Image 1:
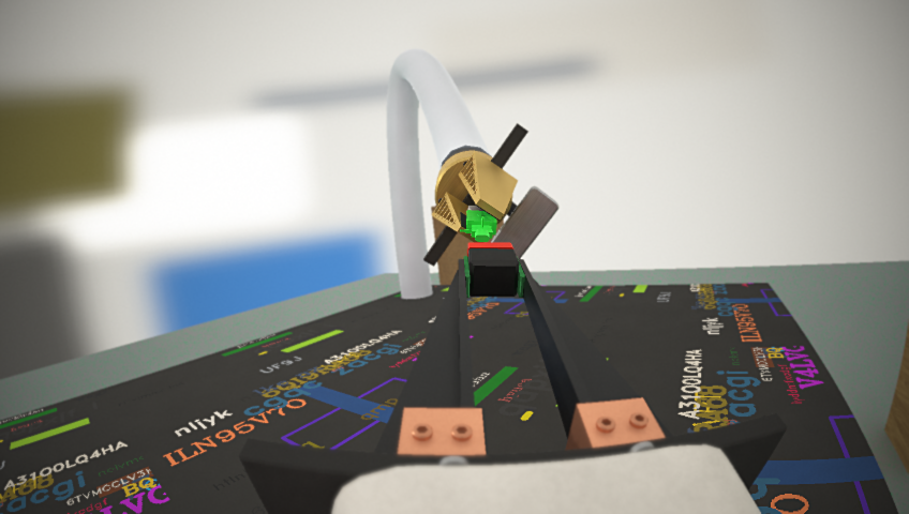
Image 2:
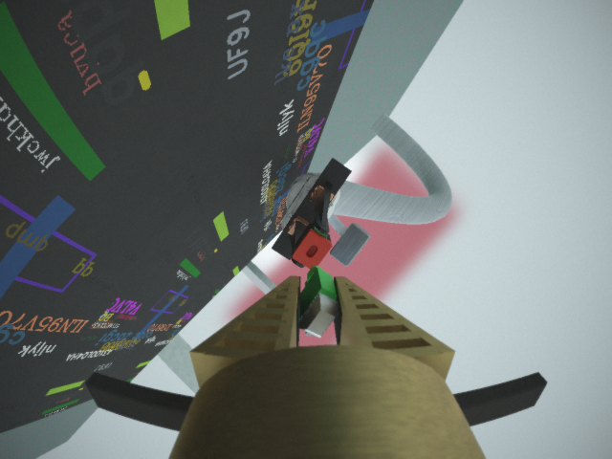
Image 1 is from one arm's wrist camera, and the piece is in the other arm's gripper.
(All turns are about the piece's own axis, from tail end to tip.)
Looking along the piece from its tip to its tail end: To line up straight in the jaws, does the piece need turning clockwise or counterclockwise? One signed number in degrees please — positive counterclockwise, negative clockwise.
-30
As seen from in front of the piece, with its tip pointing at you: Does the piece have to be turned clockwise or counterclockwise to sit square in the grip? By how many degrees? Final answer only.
30 degrees clockwise
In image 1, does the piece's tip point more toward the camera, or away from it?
toward
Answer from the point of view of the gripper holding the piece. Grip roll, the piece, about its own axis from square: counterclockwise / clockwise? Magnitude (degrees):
30 degrees clockwise
